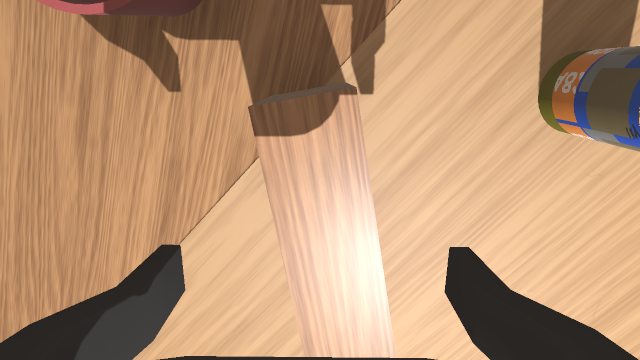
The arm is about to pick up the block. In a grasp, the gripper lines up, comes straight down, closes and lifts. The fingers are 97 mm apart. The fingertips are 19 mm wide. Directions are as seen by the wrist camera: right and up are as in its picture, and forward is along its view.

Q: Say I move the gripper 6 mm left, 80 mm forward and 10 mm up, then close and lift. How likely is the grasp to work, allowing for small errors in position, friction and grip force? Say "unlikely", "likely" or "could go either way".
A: likely

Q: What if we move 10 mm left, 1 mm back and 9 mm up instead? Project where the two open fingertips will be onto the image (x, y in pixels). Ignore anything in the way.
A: (154, 244) and (419, 246)

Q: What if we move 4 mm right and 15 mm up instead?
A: (195, 227) and (459, 229)

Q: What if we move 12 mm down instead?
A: (183, 301) and (446, 303)
